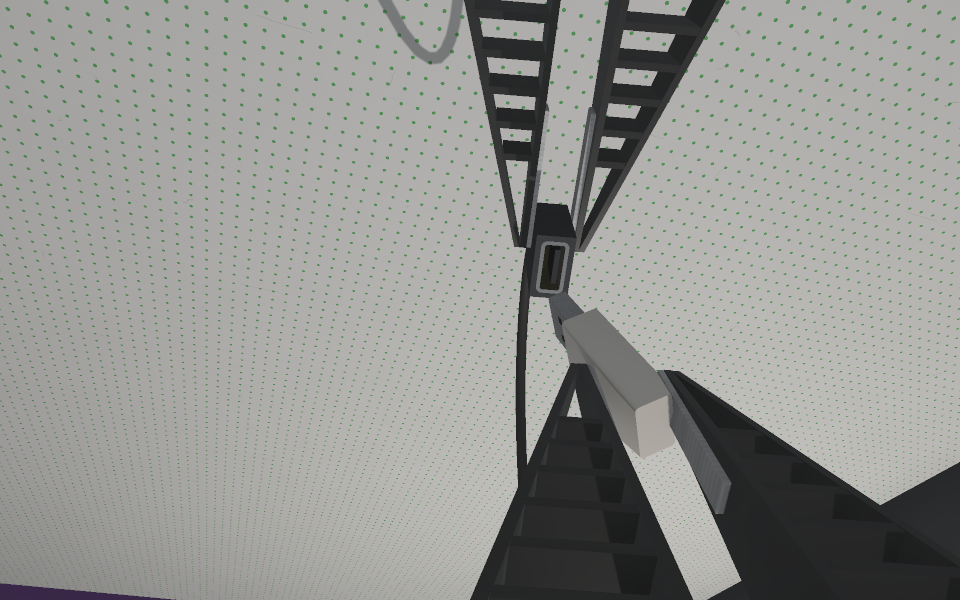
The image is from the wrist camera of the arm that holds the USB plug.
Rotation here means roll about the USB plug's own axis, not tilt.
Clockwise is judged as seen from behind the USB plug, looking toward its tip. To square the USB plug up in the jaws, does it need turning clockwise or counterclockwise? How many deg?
18° clockwise
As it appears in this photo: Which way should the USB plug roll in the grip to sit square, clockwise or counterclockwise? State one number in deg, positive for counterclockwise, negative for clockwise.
-18
